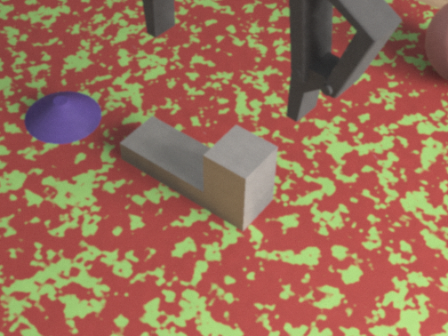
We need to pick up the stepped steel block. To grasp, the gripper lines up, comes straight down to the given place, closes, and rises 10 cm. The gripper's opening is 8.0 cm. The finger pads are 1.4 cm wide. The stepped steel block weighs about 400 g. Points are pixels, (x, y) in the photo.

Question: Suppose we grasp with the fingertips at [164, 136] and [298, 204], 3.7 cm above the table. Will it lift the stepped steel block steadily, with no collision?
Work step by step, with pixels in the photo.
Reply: Way in: clear.
The fingers overlap it by 0.4 cm from their tips.
Width at the pads: 2.6 cm
Once gripped, the pads press on it head-on.
Weight: about 400 g
Center of mass: [212, 170], 2.1 cm horizontally from the middle of where it's gripped
The pads can hold that.
Answer: Yes
